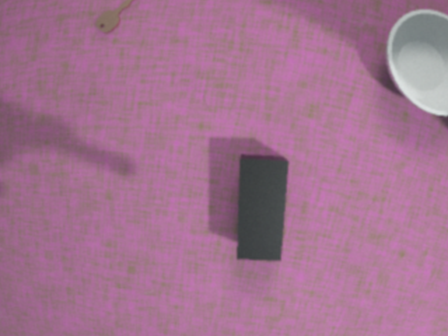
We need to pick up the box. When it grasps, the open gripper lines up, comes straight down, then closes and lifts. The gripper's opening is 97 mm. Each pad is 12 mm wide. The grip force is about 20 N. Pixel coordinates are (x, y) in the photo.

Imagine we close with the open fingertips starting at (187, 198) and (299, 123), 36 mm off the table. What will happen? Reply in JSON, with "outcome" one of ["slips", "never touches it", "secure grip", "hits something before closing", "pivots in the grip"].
{"outcome": "slips"}
